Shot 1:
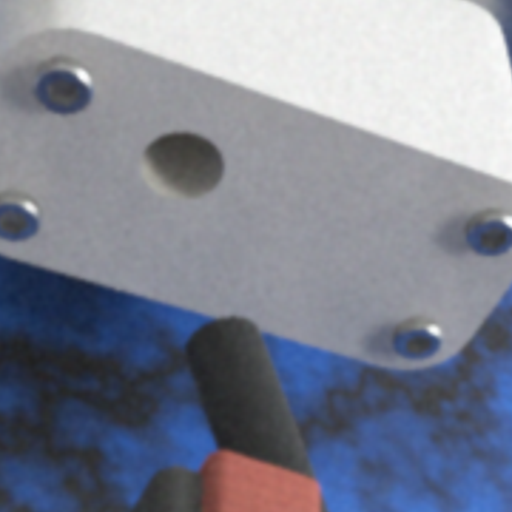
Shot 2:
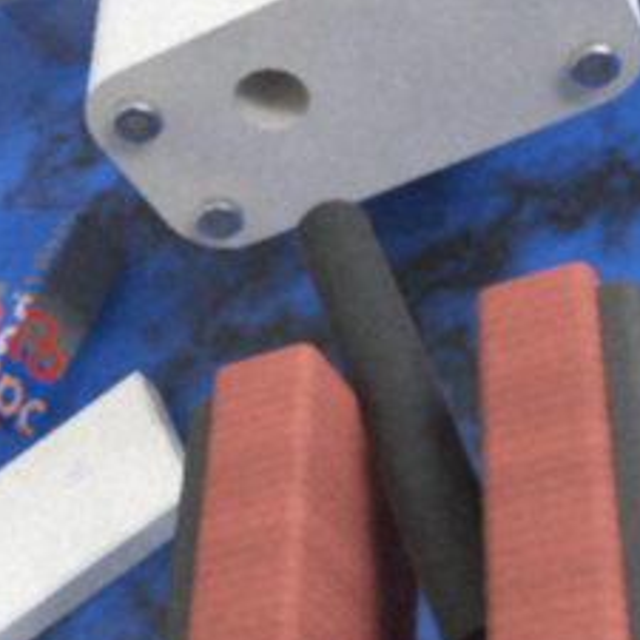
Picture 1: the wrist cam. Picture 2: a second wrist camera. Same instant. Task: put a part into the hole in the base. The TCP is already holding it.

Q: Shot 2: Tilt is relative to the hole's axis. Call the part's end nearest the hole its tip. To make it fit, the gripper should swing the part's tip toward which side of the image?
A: Right
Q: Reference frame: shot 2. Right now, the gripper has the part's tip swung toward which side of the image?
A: Left
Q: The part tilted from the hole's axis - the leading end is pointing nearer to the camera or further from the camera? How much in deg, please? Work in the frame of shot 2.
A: Further, 8°
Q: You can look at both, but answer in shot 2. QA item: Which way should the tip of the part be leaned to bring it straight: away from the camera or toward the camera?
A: The tip should be leaned 8° toward the camera.
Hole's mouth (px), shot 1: [182, 166]
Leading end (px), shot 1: [222, 344]
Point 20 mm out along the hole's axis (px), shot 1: [184, 322]
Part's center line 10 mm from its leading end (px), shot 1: [255, 434]
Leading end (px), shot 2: [331, 230]
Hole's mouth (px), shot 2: [271, 99]
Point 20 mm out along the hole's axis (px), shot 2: [269, 244]
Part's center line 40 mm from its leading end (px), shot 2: [460, 555]
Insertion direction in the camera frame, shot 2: [-0.06, -0.76, 0.65]
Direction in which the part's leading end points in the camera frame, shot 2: [-0.27, -0.64, 0.72]
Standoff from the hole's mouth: 17.9 mm
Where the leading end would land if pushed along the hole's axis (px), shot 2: [328, 102]
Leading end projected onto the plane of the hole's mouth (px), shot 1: [218, 206]
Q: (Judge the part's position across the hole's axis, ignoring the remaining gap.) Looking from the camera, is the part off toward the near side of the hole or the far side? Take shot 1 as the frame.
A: Far side
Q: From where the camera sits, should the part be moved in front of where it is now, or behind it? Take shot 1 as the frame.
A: in front
